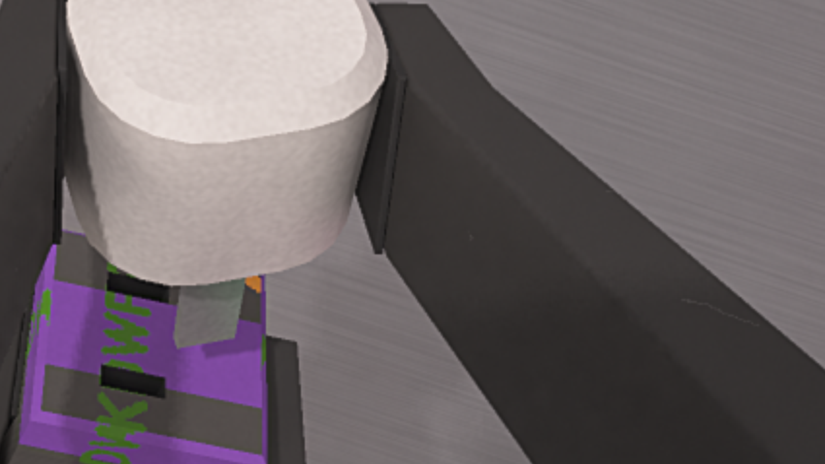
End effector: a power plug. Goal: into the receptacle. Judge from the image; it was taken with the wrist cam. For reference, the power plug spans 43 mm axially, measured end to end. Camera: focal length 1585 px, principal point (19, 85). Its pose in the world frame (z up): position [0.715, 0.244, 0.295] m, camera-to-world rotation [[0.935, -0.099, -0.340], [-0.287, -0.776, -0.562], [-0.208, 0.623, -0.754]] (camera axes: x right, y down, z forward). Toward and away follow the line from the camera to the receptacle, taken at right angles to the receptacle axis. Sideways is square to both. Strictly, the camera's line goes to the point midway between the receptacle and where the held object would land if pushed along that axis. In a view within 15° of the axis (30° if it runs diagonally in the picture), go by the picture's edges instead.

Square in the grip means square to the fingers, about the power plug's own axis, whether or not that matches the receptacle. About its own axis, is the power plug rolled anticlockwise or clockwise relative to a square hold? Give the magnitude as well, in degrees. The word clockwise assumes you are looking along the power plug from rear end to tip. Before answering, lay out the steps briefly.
Across its tip, its midline runs from (159, 295) to (214, 285)
Square in the fingers, that would run from (158, 289) to (216, 291)
So it's rolled about 14° anticlockwise
Final answer: 14° anticlockwise

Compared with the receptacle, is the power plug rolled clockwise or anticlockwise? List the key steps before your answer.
Across its tip, its midline runs from (159, 295) to (214, 285)
Matched to the receptacle, that would run from (158, 288) to (216, 293)
So it's rolled about 17° anticlockwise
Final answer: anticlockwise

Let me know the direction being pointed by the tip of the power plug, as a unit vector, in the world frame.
[-0.32, -0.94, -0.14]

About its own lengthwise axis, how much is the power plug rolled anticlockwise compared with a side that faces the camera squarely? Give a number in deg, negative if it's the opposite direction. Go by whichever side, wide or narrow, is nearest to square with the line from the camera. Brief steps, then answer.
Across its tip, its midline runs from (159, 295) to (214, 285)
Square to the camera, that would run from (158, 286) to (215, 295)
So it's rolled about 23° anticlockwise
Final answer: 23

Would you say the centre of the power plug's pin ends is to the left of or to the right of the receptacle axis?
right

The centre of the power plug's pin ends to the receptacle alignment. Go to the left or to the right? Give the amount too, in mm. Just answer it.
2.6 mm left

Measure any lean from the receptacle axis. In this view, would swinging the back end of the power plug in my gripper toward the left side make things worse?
Yes

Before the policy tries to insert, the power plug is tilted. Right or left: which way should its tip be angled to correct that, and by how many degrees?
Left, 12 degrees

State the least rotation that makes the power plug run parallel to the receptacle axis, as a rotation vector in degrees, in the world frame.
[-1, 2, -13]

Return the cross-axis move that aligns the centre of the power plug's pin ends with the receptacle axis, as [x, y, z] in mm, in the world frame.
[-2.1, 1.4, -0.9]
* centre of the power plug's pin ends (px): (187, 290)
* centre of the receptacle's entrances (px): (135, 333)
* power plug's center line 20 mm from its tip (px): (203, 175)
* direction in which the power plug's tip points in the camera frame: [0.00, 0.67, 0.74]
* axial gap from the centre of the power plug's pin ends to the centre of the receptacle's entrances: 12.1 mm
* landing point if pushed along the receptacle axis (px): (155, 347)
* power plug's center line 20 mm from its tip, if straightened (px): (248, 182)
